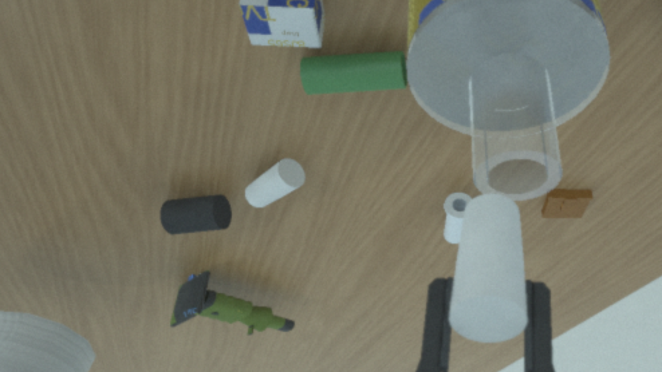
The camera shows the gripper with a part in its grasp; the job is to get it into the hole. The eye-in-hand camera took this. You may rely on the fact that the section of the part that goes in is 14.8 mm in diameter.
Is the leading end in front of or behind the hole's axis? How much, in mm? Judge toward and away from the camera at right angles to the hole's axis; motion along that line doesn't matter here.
In front, 1.2 mm
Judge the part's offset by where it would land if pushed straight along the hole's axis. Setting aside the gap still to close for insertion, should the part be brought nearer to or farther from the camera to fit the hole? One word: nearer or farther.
farther
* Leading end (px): (491, 214)
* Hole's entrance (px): (517, 177)
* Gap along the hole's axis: 11.0 mm
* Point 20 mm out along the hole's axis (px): (524, 247)
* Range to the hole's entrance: 14.3 cm
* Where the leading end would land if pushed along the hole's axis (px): (489, 176)
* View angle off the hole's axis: 56 degrees
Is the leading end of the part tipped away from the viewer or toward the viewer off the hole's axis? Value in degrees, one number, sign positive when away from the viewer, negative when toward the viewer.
+16
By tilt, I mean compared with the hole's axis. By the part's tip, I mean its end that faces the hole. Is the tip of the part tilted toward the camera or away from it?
away
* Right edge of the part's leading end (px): (519, 213)
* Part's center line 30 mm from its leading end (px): (488, 316)
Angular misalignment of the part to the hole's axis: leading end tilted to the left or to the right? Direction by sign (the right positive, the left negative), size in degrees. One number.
+3
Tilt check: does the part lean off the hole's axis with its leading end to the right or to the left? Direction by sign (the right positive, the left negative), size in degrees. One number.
+3
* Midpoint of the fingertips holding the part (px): (489, 284)
